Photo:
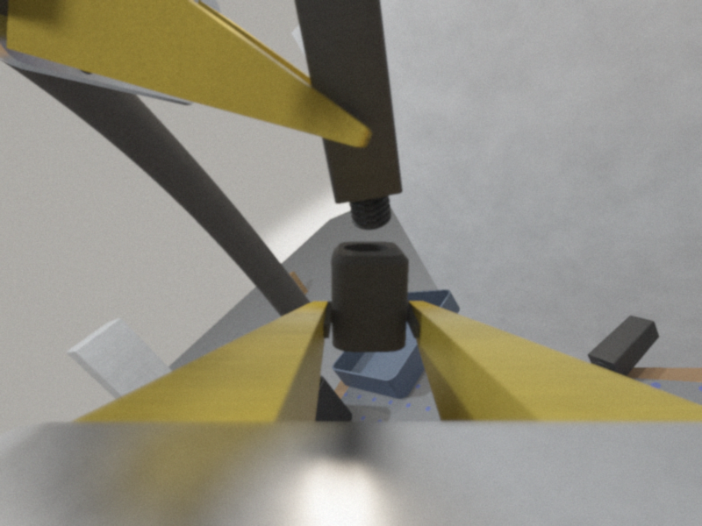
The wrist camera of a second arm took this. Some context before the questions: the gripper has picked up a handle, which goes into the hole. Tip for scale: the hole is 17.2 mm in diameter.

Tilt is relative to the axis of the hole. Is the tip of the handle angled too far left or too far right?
Too far right

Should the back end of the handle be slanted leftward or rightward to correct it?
It should be slanted rightward.

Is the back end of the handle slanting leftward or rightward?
It slants leftward.

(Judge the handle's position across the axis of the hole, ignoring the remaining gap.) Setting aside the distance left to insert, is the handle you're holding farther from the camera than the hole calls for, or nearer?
Farther

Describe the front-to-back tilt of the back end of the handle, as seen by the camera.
Leaning toward the camera

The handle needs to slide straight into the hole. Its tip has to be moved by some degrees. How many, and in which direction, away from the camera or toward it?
29.2 degrees, toward the camera.

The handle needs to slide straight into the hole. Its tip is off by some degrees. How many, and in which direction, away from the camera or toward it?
29.2 degrees, away from the camera.

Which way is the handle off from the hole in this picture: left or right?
right

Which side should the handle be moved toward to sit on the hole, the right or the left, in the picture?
left
